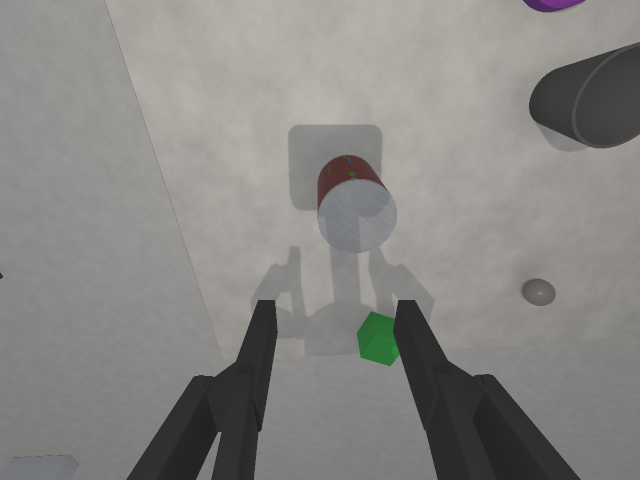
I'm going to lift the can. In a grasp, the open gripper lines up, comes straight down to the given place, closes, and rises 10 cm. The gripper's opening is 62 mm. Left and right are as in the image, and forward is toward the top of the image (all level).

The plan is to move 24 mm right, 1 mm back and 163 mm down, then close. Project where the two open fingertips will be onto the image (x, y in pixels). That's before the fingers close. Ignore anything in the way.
(319, 205) and (379, 205)

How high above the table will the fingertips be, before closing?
78 mm

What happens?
A finger hits the can on the way in.

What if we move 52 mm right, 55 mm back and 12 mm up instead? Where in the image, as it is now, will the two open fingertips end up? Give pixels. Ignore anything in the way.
(371, 403) and (478, 402)

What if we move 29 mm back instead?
(280, 355) and (388, 355)

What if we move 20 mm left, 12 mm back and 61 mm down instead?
(260, 269) and (345, 269)

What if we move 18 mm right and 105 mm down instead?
(313, 229) and (386, 229)

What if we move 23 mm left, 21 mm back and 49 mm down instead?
(254, 291) and (342, 290)

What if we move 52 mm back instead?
(282, 381) and (384, 381)

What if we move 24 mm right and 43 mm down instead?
(320, 270) and (415, 270)

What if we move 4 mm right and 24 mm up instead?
(279, 354) and (417, 354)
